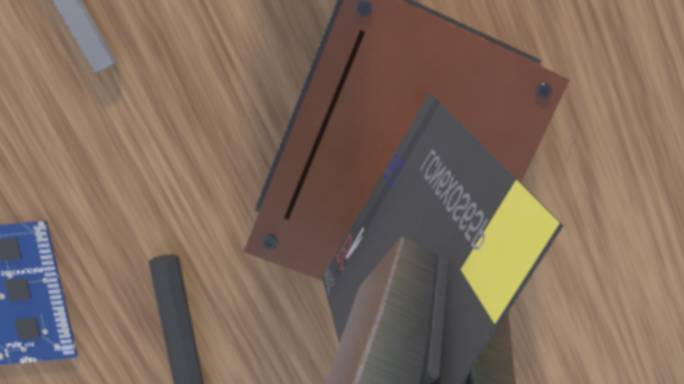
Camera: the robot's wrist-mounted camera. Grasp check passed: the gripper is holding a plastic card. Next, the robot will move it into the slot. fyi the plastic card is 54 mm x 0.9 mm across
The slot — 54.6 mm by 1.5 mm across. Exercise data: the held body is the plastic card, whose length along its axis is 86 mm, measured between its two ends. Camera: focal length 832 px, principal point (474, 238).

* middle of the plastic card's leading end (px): (375, 188)
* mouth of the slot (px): (323, 127)
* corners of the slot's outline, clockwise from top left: (359, 32), (364, 34), (289, 217), (284, 215)
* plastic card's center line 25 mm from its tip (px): (394, 225)
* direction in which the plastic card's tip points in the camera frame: [-0.27, -0.38, 0.88]
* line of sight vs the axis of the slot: 10 degrees
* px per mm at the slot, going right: 3.8
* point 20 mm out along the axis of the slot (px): (320, 141)
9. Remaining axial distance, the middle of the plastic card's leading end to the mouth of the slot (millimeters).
Can't tell exactly when looking along the axis: roughly 1 to 25 mm. A look from the side would settle it.
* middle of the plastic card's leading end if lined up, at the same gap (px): (320, 142)
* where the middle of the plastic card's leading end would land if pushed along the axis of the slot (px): (373, 168)
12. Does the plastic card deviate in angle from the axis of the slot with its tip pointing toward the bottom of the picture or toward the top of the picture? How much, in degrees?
up, 6 degrees
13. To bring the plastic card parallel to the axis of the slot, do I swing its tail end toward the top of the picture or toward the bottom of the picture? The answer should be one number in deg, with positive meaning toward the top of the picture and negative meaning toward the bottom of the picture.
6
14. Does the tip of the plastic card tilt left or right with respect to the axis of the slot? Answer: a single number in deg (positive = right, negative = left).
-8
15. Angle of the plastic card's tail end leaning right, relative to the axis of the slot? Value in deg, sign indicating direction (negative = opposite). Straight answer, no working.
8
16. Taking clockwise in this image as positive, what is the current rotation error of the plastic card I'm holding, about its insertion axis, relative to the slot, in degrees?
+7°
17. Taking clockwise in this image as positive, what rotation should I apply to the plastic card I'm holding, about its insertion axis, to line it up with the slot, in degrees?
-7°
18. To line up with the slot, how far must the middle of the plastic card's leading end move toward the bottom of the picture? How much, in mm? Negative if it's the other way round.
-11.6
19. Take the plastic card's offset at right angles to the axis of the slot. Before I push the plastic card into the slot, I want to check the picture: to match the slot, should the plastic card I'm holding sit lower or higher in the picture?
higher
